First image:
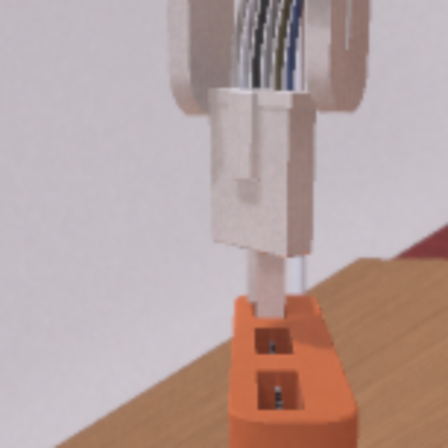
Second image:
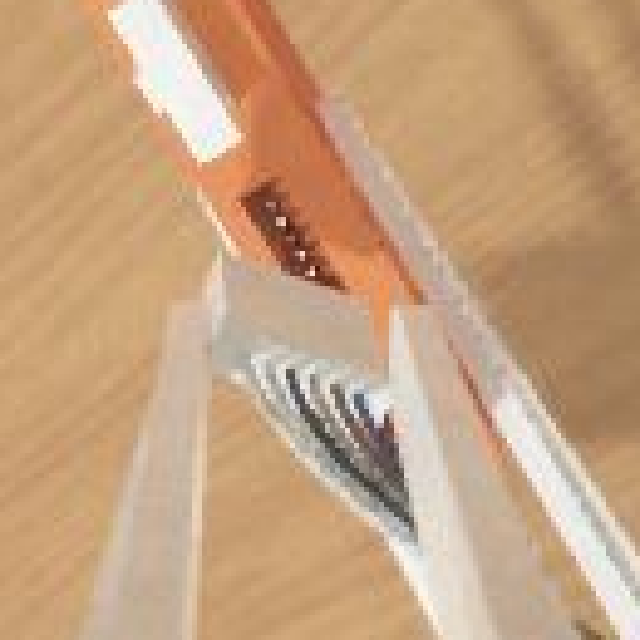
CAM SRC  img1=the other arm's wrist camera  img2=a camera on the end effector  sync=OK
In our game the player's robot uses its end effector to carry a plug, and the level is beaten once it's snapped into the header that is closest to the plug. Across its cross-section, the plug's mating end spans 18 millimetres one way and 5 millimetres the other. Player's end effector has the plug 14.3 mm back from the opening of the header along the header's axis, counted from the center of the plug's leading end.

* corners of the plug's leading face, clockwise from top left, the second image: (219, 248), (366, 300), (349, 337), (203, 287)

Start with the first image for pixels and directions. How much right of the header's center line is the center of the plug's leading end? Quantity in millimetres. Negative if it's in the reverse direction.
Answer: -2.1

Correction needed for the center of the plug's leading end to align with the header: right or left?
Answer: right
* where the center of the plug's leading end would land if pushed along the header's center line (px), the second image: (280, 255)
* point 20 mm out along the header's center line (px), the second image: (306, 304)
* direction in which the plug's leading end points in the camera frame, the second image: [-0.06, -0.37, 0.93]
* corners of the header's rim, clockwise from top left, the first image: (254, 328), (288, 328), (294, 354), (255, 354)
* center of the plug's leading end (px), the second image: (285, 293)
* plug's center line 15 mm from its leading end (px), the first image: (260, 144)
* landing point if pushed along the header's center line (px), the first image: (259, 340)
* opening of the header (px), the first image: (273, 340)
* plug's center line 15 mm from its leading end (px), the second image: (295, 346)
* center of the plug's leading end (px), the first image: (260, 247)
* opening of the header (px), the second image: (297, 250)
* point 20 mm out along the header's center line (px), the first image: (274, 209)

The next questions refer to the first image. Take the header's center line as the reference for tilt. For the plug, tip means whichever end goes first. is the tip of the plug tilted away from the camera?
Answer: yes

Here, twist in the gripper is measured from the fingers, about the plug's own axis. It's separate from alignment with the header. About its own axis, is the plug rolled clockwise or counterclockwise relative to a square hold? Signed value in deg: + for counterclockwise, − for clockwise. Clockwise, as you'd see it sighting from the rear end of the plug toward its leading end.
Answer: -21.2

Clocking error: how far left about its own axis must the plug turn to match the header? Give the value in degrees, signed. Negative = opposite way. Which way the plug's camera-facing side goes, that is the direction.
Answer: 38.2

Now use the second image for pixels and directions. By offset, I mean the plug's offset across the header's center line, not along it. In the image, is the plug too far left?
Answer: Yes
